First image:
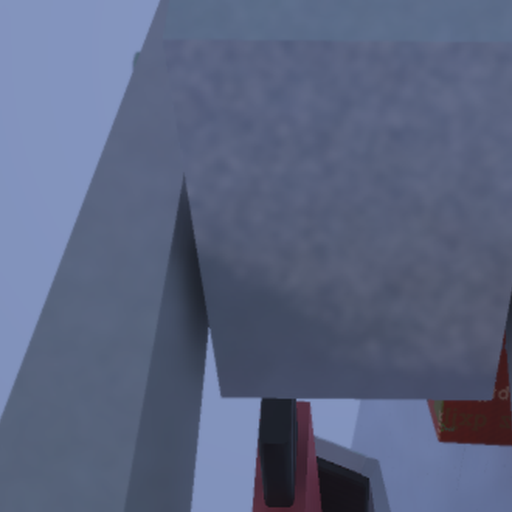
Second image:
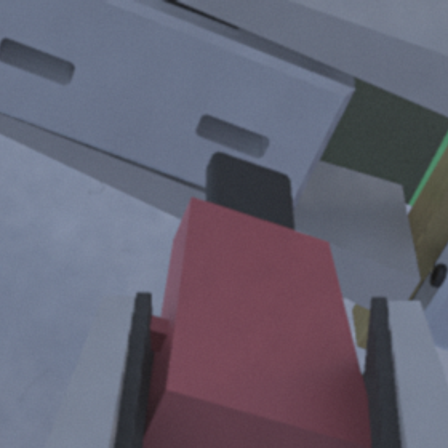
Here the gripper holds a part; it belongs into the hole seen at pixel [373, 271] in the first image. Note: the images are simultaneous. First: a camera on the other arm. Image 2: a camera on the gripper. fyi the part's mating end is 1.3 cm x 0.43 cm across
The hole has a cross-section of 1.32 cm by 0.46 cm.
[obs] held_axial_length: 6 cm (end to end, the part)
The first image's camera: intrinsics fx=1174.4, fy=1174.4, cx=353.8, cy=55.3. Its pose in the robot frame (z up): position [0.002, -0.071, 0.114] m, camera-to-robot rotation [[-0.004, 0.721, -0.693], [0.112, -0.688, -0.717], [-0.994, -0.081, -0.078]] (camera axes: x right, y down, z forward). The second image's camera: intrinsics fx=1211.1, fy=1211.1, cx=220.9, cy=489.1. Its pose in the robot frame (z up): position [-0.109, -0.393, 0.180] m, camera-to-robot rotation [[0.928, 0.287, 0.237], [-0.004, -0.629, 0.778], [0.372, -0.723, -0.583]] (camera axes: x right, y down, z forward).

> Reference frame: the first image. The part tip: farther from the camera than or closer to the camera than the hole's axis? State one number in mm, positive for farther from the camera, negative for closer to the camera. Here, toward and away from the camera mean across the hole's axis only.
2
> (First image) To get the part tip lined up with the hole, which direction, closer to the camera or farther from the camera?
Closer
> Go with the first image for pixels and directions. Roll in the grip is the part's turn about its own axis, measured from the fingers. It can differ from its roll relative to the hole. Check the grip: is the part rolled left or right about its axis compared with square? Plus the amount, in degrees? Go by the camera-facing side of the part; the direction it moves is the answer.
Right, 21°
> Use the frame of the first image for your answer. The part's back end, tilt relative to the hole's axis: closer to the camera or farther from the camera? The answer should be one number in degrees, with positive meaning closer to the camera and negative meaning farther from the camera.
3
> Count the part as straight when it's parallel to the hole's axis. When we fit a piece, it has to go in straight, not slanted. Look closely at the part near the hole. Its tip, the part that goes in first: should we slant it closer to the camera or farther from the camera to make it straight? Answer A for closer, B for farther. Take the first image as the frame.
A
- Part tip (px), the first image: [276, 401]
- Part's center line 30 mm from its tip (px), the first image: [284, 503]
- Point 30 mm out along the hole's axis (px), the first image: [370, 398]
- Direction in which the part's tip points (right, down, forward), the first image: [0.00, -0.73, -0.69]
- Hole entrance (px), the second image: [232, 136]
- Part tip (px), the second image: [248, 174]
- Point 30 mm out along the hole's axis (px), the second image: [227, 228]
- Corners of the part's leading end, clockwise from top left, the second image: [215, 149], [290, 175], [280, 197], [205, 172]
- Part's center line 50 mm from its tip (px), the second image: [257, 391]
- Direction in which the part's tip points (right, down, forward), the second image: [-0.01, -0.72, 0.70]
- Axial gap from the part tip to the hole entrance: 34 mm
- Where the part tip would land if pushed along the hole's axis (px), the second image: [252, 71]
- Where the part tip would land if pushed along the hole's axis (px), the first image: [263, 260]
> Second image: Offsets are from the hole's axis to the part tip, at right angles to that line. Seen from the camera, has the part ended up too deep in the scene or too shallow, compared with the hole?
Too shallow
